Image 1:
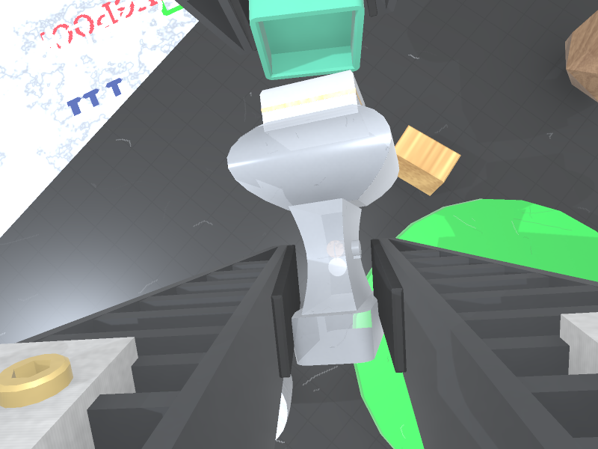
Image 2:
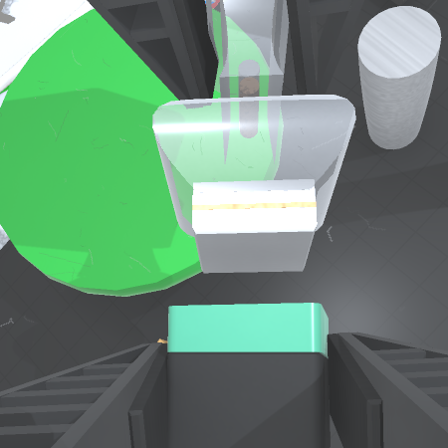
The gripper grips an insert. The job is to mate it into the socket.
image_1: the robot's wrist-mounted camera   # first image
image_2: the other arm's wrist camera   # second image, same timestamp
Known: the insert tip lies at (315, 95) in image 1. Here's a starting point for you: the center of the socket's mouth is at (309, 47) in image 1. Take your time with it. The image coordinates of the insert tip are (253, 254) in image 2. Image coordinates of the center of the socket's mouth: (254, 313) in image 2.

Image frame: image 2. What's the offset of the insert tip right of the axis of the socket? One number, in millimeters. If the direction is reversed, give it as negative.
-0.1

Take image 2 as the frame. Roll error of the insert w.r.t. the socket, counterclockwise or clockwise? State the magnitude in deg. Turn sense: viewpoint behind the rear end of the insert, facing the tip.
counterclockwise, 11°

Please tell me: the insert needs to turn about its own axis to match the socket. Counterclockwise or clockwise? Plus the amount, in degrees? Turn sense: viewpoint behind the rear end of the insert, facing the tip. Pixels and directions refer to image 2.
clockwise, 11°

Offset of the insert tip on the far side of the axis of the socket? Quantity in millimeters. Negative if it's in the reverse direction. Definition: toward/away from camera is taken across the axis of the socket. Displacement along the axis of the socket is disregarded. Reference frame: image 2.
2.4

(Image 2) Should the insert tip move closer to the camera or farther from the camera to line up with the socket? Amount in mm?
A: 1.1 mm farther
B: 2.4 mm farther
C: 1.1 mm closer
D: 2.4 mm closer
D

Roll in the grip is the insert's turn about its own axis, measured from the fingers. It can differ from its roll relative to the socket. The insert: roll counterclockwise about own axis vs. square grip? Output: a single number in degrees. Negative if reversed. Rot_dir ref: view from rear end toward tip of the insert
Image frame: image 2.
11

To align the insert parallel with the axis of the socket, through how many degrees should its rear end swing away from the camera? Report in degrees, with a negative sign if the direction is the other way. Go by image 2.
-9

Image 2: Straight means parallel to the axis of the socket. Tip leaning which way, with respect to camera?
Toward the camera.

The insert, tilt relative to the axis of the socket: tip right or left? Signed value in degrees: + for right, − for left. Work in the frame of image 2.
1
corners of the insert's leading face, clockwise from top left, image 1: (262, 90), (350, 69), (362, 99), (288, 115)
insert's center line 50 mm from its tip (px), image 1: (342, 306)
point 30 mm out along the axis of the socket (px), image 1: (318, 167)
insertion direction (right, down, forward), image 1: [-0.06, -0.98, 0.21]
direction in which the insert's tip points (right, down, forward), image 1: [-0.12, -0.99, 0.07]
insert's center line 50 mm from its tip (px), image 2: (248, 31)
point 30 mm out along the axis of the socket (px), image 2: (254, 151)
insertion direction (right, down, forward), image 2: [-0.01, 0.99, -0.14]
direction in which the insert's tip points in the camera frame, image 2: [0.00, 0.96, -0.29]
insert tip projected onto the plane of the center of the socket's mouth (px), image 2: (253, 314)
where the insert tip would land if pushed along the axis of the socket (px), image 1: (312, 53)

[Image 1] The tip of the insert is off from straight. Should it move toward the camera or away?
away

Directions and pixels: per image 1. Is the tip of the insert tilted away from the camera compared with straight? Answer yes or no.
no

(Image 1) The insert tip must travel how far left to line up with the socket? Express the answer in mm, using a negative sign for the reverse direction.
0.6

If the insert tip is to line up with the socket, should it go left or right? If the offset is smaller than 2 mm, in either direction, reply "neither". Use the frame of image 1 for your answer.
neither

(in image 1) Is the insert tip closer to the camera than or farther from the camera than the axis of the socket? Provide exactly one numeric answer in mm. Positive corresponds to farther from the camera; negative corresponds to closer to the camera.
2.3

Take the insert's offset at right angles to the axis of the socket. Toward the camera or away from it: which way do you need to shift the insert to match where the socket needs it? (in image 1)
Toward
